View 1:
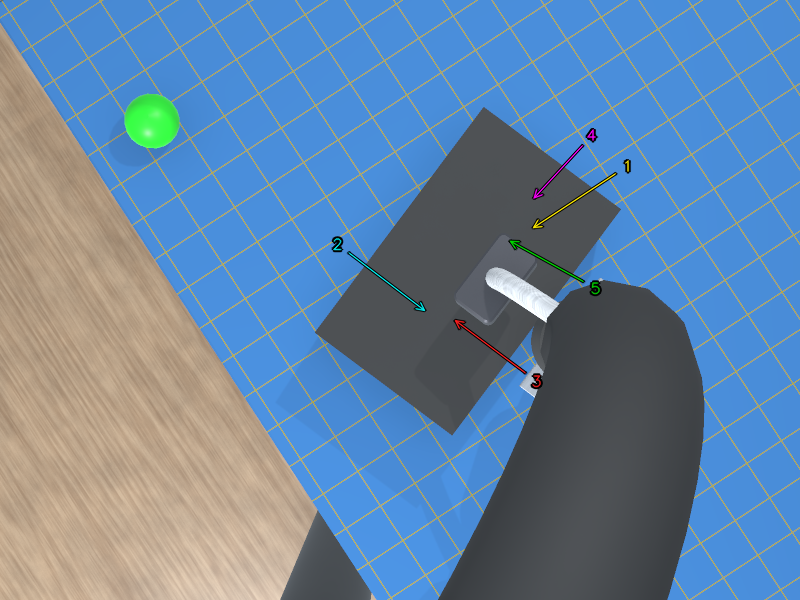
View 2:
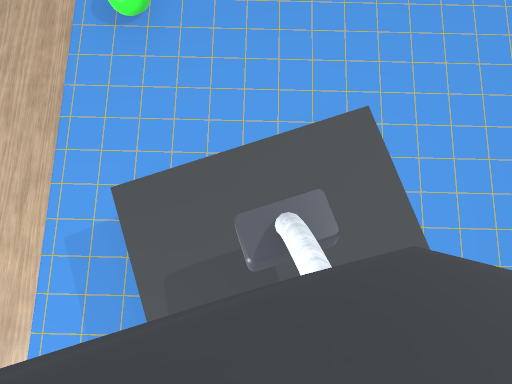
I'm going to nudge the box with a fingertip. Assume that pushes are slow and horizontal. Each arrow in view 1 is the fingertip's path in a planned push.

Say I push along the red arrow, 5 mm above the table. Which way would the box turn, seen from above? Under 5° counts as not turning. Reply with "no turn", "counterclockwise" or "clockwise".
clockwise
